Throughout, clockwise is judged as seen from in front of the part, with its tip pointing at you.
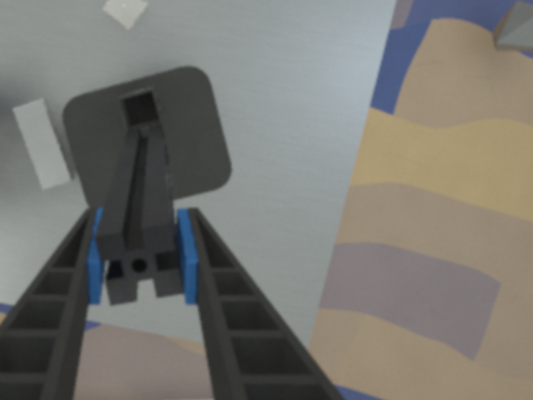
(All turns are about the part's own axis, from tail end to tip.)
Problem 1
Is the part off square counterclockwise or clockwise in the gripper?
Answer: Clockwise
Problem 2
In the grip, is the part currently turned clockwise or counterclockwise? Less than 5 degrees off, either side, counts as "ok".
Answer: Clockwise
